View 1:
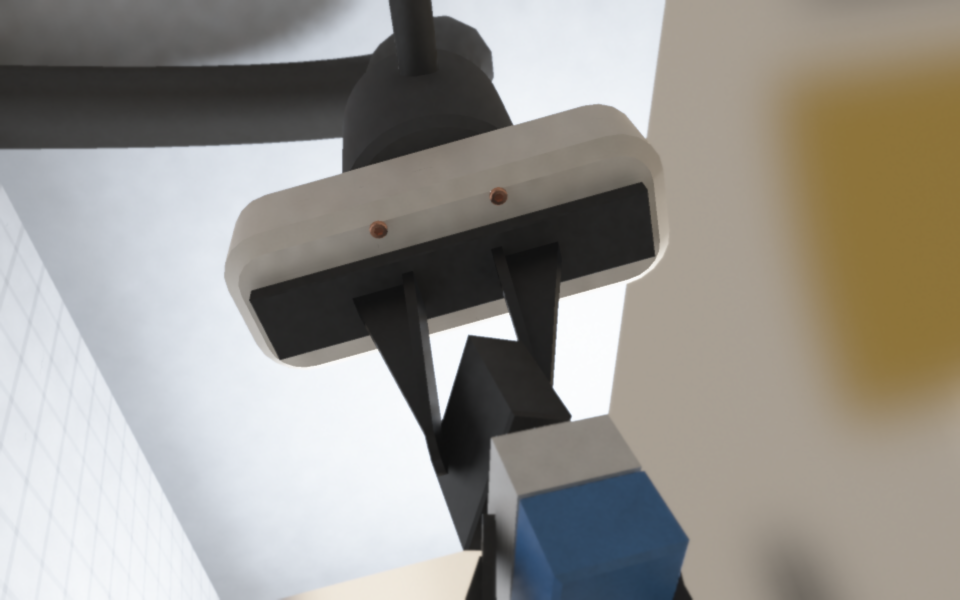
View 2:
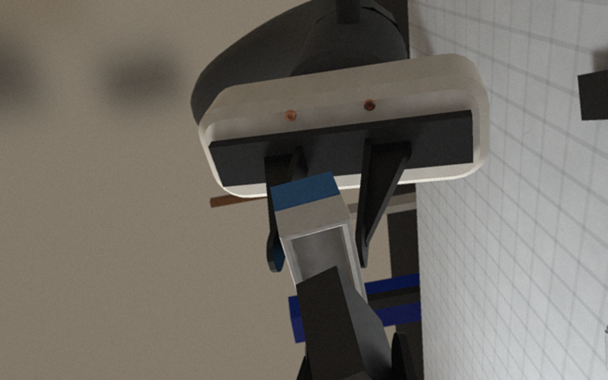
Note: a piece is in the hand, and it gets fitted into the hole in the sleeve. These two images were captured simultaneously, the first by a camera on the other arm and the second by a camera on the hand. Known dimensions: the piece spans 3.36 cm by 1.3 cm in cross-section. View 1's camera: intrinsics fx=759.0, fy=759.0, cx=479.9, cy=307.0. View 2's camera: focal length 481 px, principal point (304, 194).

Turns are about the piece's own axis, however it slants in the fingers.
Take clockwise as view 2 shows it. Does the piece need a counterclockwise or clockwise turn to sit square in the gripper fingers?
Clockwise
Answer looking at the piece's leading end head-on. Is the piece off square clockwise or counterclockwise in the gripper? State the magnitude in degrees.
30.9 degrees clockwise
